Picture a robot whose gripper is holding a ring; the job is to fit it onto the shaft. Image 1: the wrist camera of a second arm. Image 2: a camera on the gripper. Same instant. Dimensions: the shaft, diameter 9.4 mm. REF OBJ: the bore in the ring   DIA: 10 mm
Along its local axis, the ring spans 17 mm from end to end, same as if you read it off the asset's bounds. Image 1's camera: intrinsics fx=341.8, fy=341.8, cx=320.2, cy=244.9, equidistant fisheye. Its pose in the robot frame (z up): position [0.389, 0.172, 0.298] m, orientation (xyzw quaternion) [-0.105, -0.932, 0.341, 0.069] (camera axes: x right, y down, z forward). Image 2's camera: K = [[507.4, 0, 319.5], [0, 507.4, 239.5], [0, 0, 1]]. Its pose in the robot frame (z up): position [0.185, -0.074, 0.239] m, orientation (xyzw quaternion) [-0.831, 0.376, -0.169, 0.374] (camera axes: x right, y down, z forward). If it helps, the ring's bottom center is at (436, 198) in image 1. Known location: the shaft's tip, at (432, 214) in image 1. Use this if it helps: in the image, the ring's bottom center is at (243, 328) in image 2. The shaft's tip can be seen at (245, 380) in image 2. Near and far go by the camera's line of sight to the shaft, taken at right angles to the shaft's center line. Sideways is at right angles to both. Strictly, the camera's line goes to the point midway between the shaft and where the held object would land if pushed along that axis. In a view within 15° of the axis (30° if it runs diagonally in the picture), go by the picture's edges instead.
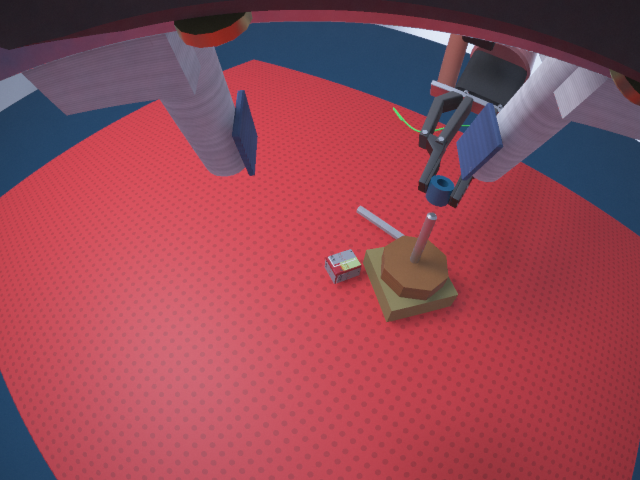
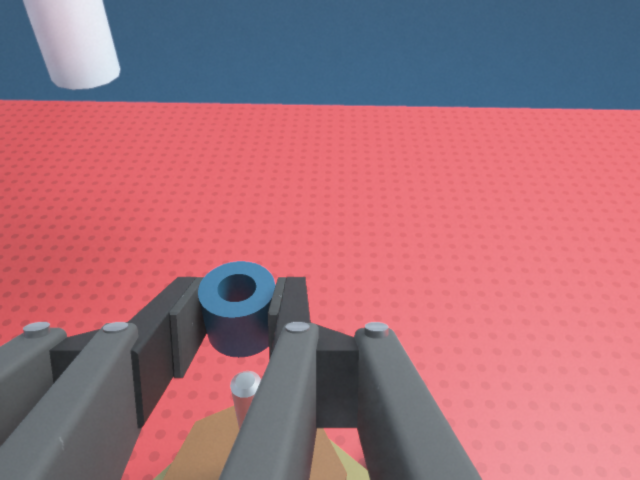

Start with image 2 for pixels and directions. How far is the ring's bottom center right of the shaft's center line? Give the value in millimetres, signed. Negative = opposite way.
+1.9
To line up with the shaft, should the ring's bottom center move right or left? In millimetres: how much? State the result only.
1.9 mm left
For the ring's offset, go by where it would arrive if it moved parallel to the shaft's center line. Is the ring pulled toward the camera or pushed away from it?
pushed
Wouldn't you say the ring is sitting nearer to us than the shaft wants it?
No
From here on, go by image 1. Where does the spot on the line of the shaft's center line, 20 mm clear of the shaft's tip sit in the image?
(439, 197)
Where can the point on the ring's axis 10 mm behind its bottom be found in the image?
(440, 189)
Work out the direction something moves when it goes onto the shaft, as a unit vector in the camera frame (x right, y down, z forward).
[-0.06, 0.65, 0.76]
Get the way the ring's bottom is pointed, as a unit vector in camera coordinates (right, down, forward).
[-0.06, 0.65, 0.76]
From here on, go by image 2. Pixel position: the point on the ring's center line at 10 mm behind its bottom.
(239, 305)
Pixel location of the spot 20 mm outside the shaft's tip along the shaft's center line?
(238, 339)
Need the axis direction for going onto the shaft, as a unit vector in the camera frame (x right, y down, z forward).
[0.00, 0.75, 0.66]
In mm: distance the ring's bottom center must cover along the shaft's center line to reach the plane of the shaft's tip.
20.4 mm
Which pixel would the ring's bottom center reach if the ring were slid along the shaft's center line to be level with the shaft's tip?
(250, 370)
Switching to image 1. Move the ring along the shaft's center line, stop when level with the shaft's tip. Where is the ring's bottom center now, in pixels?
(430, 216)
